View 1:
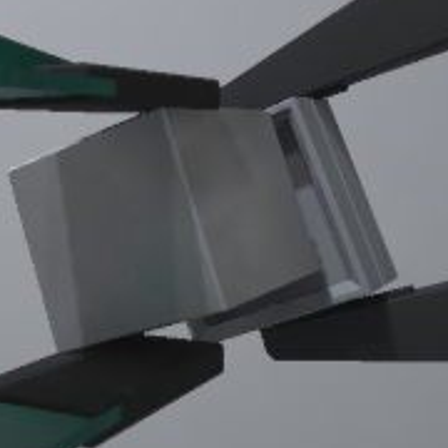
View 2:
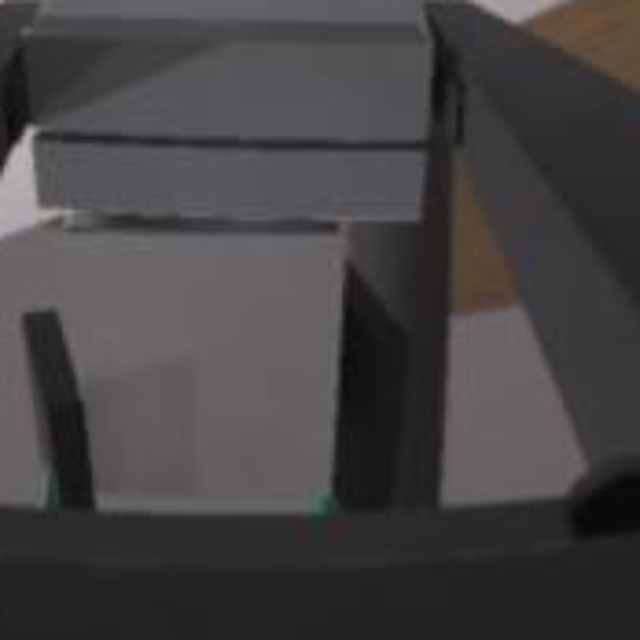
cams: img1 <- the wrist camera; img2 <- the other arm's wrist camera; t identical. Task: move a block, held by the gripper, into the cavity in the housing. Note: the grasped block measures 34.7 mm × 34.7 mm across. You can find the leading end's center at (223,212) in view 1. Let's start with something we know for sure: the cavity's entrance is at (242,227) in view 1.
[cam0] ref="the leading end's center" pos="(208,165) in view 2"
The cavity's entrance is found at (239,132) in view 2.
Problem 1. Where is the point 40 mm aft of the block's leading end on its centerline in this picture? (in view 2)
(212,389)

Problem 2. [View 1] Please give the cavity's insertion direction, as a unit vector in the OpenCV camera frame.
[0.50, -0.01, 0.87]

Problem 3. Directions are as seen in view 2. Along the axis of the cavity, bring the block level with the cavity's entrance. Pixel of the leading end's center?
(207,129)

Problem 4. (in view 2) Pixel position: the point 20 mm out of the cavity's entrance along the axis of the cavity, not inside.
(239,256)

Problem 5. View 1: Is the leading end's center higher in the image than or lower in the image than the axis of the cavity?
higher

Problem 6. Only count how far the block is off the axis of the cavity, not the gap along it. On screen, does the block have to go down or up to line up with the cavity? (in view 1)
Down

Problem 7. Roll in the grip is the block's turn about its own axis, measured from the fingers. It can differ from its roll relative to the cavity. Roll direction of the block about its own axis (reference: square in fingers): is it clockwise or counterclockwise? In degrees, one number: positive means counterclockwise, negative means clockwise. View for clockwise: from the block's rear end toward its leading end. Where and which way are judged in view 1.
18

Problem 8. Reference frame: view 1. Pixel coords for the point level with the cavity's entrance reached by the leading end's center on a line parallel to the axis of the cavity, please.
(234,210)

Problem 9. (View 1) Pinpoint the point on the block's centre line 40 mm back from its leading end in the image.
(129,230)

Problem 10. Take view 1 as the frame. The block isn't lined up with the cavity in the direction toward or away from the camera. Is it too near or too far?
Too far

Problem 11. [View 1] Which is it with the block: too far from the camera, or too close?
Too far from the camera, 1 mm.

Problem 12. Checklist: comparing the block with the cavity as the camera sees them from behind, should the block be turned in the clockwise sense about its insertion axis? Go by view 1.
No

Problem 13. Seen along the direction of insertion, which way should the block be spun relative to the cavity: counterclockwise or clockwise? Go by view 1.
It should be spun counterclockwise.

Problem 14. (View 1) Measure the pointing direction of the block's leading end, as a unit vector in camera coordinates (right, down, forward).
[0.49, -0.01, 0.87]

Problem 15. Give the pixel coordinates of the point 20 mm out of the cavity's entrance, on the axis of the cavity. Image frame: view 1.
(202,237)

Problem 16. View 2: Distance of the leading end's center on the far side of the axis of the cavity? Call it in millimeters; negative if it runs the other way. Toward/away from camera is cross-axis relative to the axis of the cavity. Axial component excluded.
1

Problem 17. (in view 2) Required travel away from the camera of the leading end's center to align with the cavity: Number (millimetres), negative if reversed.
-1
